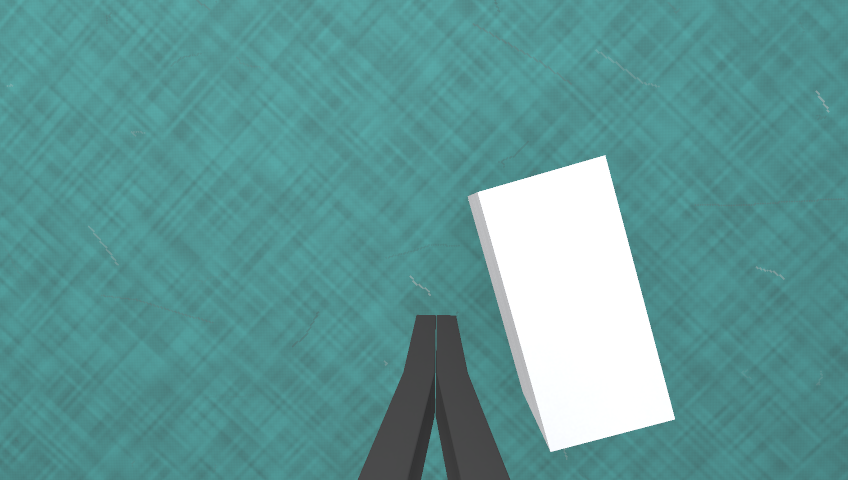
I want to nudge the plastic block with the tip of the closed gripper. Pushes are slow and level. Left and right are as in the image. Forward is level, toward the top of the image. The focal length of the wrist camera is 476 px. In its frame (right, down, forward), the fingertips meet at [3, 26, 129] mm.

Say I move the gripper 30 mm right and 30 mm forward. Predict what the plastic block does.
It slides, and turns clockwise by about 30° (seen from above).
